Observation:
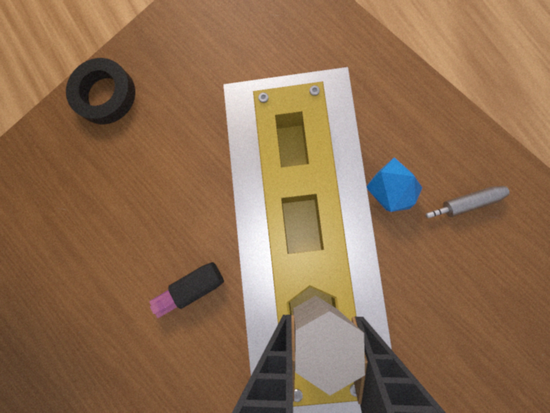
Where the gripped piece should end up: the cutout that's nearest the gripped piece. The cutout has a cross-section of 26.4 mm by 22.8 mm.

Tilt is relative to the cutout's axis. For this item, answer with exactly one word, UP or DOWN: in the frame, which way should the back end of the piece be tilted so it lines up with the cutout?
DOWN
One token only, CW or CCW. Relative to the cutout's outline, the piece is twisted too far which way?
CW
